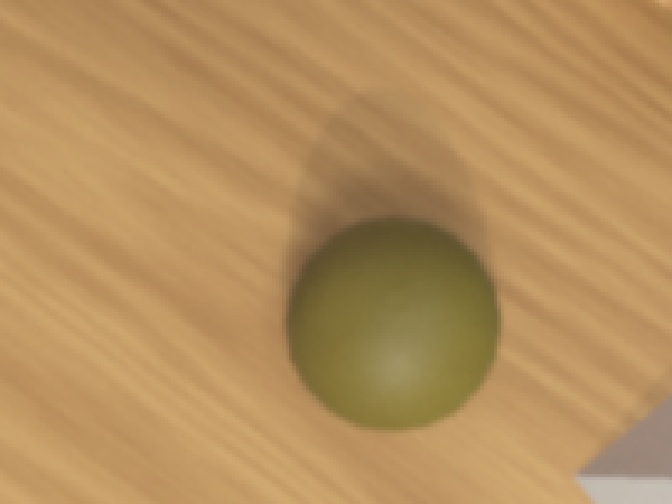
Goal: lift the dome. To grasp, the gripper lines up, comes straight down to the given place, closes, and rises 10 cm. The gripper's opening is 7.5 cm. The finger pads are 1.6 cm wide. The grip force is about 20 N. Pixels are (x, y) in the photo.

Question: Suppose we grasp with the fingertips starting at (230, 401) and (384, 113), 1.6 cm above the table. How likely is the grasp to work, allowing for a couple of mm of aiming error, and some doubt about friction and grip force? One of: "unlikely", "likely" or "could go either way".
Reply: unlikely
